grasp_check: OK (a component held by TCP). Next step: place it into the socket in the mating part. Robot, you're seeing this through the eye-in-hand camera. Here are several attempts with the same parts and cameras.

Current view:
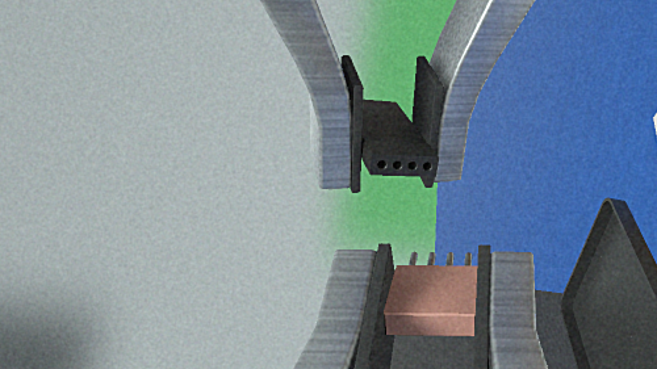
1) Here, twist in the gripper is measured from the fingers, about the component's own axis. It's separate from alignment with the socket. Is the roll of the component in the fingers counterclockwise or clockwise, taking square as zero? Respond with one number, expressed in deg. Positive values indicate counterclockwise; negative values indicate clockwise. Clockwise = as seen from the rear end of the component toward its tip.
0
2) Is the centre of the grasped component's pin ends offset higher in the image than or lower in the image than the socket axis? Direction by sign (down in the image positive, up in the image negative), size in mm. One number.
6.0

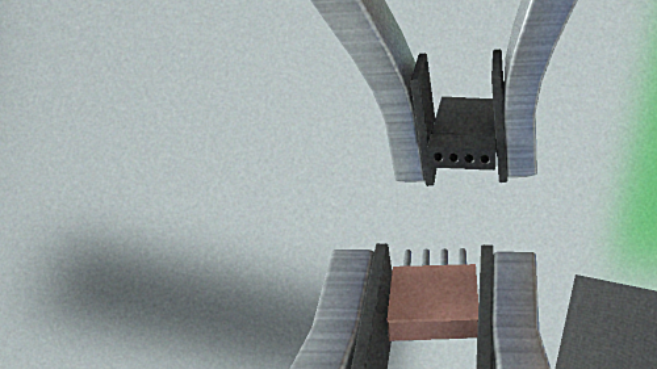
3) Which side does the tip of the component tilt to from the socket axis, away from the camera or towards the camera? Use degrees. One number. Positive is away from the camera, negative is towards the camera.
-4
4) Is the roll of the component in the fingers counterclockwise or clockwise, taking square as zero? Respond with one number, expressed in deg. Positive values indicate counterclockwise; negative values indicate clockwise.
0
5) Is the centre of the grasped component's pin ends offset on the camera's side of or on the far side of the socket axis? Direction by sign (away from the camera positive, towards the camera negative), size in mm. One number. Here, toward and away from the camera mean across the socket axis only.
8.8

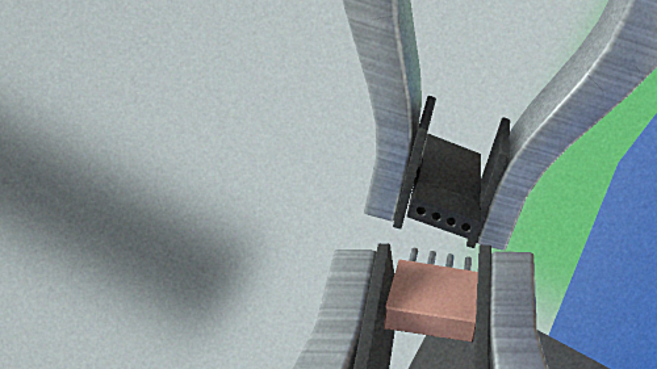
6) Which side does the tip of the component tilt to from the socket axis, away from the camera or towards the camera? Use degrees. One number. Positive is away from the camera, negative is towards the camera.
1
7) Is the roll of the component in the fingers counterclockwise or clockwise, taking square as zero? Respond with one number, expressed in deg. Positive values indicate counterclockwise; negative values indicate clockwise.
-10
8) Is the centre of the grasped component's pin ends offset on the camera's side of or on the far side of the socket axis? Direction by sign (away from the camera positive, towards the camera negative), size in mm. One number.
-1.6

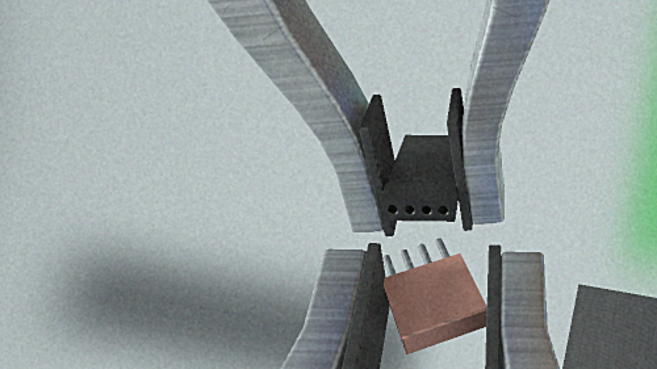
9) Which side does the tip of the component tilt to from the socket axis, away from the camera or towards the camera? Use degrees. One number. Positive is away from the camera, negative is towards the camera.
-4
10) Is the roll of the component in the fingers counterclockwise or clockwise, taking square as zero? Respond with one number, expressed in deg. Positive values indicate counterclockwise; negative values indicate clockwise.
7
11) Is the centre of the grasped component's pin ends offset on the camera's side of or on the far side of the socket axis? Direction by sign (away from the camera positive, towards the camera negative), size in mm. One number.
2.0

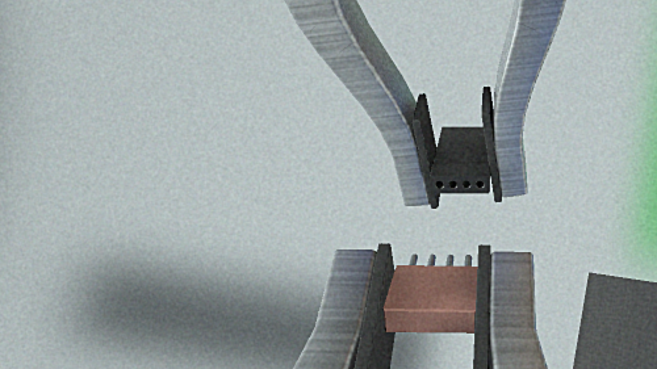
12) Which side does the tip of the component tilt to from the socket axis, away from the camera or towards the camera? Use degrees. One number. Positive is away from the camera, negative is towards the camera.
3
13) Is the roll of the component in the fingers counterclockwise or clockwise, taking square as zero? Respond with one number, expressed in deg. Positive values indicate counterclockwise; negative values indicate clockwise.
0
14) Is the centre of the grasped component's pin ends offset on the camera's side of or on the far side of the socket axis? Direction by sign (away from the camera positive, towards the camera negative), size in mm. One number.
-5.0

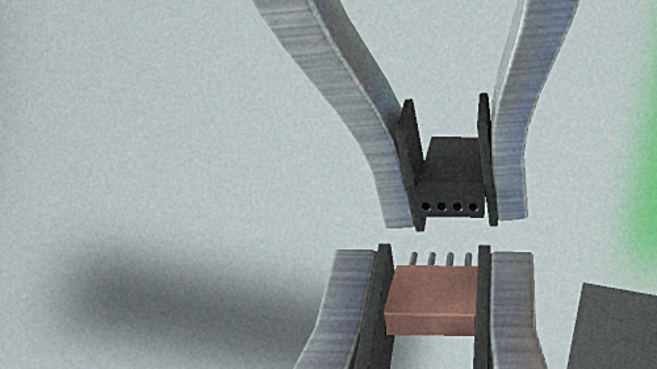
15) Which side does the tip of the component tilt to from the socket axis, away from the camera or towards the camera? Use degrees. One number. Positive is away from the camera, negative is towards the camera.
0
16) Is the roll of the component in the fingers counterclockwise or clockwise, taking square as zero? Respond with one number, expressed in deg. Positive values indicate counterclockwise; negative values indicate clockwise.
0
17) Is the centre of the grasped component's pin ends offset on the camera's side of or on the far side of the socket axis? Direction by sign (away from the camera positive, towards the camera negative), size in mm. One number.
0.0

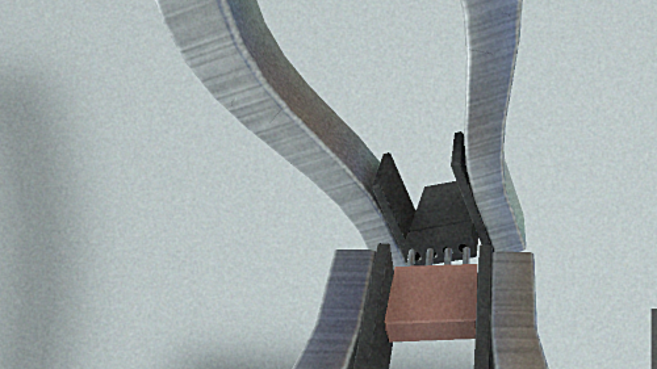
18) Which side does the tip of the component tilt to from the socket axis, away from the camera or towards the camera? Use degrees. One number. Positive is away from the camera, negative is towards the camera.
-9
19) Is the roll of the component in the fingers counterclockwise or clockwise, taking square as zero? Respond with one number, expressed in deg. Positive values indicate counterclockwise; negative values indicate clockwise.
3
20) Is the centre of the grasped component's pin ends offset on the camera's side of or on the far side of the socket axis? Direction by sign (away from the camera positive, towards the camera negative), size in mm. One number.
-7.0

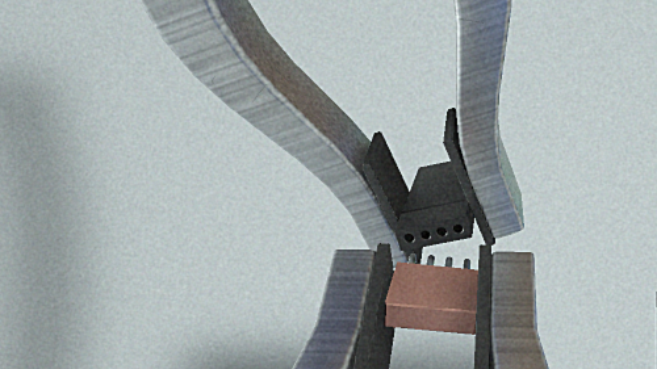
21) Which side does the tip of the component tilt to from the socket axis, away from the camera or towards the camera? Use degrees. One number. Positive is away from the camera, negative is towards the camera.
2
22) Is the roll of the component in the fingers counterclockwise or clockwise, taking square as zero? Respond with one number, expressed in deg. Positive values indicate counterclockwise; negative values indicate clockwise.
-6
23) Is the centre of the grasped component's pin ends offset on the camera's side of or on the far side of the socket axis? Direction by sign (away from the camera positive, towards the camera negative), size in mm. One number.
0.1
